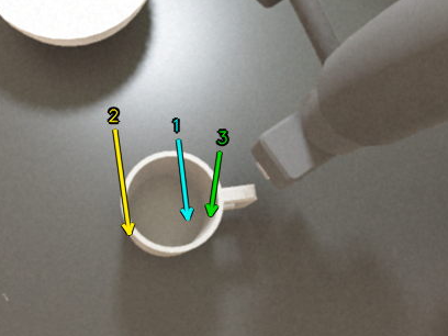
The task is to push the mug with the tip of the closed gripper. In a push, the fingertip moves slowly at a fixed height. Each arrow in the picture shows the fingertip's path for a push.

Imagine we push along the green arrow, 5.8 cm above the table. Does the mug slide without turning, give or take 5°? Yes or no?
No
